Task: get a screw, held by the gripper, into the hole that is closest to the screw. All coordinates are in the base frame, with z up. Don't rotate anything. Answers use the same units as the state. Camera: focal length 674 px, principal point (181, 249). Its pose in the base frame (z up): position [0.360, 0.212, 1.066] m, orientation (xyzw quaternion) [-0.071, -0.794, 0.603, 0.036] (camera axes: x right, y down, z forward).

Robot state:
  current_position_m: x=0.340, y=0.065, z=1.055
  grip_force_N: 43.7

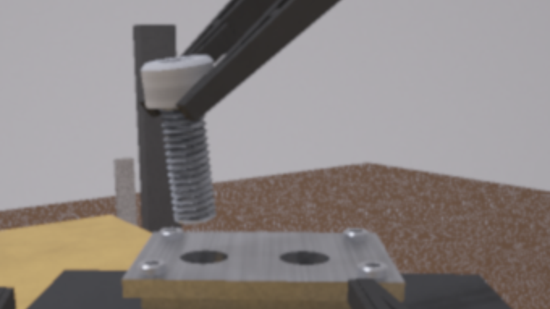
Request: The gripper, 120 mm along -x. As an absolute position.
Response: x=0.220, y=0.065, z=1.055
